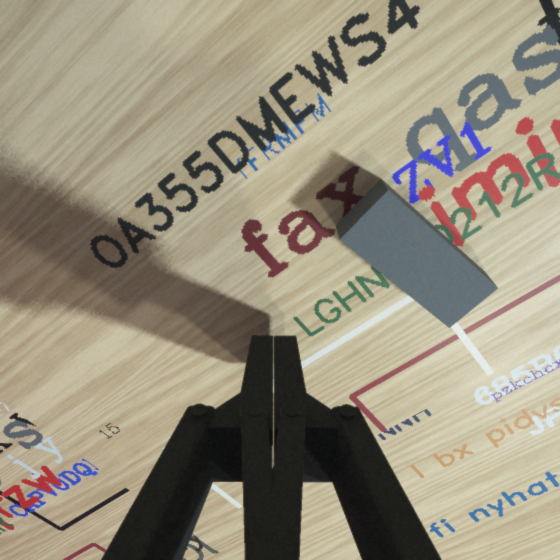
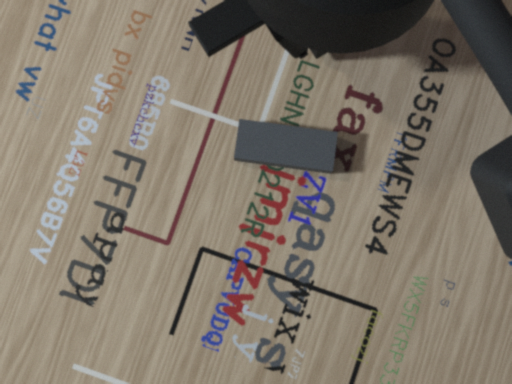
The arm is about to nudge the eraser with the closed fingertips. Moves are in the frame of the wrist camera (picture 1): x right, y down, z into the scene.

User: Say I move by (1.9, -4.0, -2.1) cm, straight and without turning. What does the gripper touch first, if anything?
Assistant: The eraser

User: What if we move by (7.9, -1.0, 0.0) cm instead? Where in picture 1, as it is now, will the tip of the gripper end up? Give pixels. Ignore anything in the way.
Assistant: (495, 332)

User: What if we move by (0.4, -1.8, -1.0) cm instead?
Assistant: (286, 313)

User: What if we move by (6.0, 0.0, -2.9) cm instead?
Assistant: (476, 376)

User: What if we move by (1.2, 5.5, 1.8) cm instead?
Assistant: (305, 492)
